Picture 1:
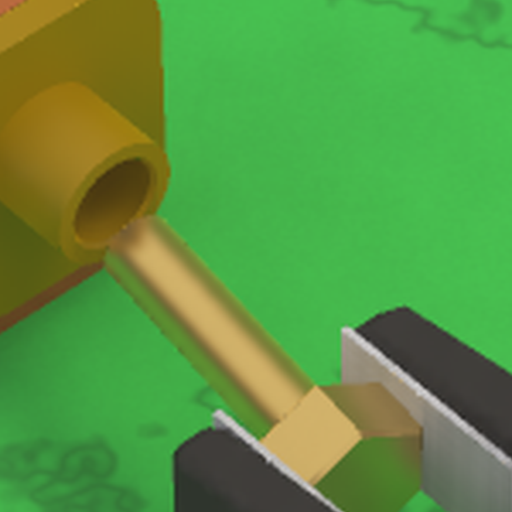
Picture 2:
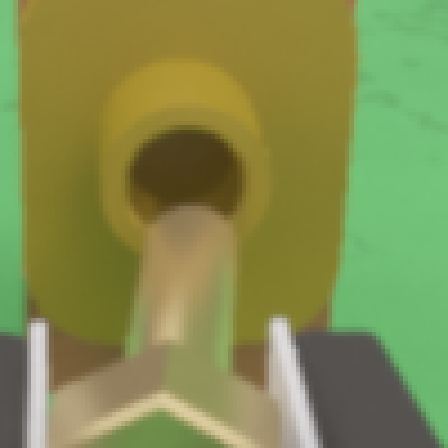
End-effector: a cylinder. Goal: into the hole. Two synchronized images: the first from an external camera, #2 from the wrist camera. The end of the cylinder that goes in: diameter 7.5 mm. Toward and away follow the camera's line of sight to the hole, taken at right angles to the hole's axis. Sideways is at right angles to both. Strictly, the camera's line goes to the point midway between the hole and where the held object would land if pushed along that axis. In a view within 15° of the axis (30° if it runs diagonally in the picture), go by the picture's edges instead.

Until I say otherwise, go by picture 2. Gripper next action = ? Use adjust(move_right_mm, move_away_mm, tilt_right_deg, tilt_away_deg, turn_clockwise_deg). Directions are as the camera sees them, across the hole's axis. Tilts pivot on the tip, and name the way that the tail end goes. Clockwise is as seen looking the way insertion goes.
adjust(0.4, -4.2, 7, 1, 0)
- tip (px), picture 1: (137, 246)
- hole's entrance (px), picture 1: (115, 203)
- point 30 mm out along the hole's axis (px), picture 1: (322, 377)
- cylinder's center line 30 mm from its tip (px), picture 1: (313, 440)
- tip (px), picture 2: (191, 248)
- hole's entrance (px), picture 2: (186, 187)
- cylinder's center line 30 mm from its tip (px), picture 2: (167, 445)
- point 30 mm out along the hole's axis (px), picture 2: (217, 368)
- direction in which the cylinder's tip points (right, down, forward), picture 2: [0.08, -0.54, 0.84]
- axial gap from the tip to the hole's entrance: 2.6 mm
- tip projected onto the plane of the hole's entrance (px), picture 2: (189, 235)
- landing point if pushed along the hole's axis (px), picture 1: (119, 231)
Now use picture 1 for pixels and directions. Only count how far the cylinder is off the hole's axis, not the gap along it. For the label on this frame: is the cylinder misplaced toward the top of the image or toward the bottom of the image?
Bottom
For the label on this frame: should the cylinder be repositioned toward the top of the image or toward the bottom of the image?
Top
